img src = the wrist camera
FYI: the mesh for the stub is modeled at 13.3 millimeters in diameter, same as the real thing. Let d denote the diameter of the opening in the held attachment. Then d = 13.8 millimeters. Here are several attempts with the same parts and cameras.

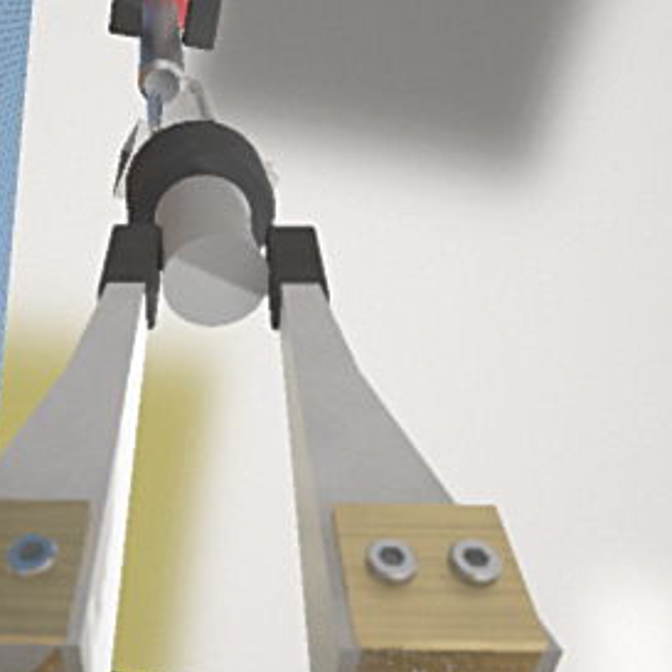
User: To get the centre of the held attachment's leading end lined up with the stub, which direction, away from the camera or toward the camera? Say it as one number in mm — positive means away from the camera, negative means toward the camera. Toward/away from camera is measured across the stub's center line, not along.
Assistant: -1.1

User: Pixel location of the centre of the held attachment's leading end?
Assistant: (179, 108)

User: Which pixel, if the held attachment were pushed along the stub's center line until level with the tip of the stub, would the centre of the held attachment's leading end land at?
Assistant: (177, 88)

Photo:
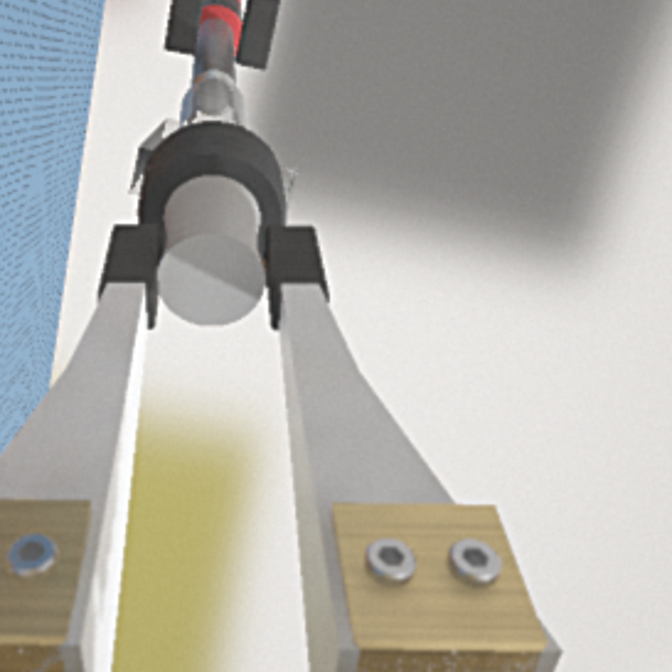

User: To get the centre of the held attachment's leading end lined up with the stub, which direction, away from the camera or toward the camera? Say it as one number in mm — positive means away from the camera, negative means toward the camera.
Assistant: 0.0

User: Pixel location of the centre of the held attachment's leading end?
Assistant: (213, 110)

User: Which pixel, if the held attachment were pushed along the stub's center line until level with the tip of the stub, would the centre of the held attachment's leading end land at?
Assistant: (213, 95)

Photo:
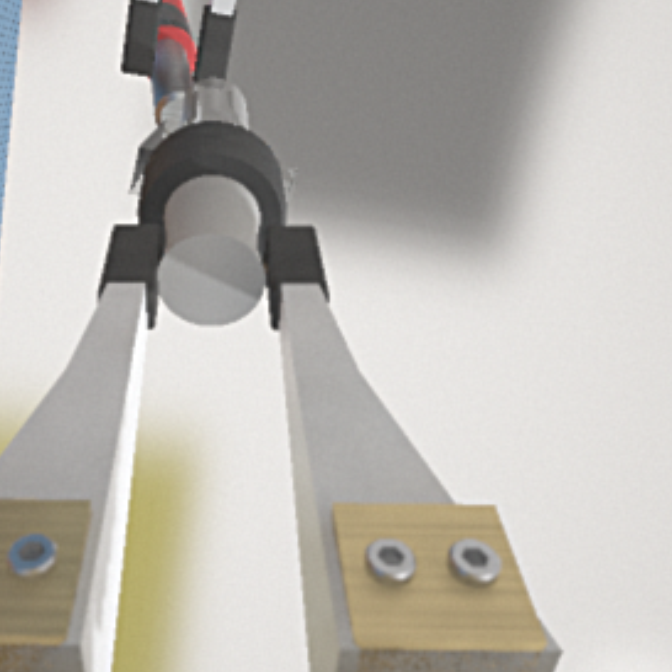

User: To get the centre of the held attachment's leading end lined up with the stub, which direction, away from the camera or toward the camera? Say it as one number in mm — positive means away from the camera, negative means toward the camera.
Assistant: 3.0

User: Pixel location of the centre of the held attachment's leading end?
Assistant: (213, 110)

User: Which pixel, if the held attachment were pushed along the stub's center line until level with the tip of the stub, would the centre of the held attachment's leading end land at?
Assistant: (209, 98)

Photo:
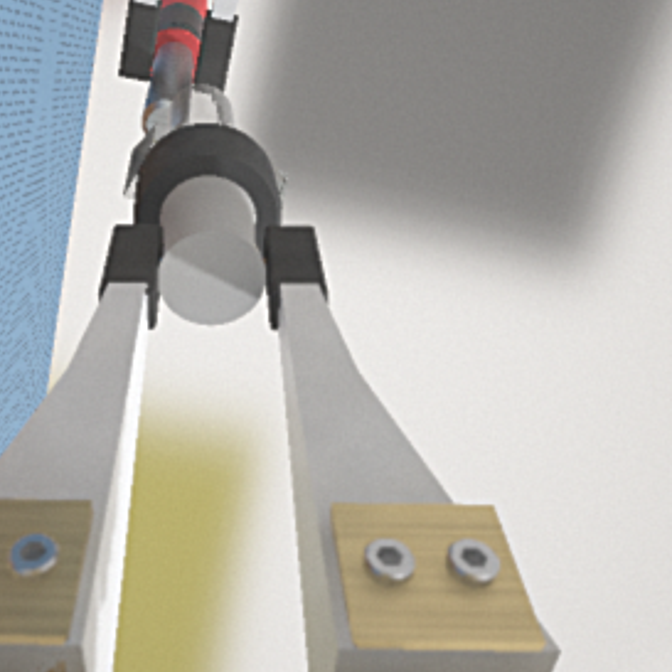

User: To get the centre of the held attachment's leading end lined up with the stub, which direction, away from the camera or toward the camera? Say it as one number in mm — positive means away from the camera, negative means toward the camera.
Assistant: 4.5

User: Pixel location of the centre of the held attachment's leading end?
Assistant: (200, 116)

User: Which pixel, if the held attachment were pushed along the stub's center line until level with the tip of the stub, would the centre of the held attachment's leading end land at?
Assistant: (200, 113)
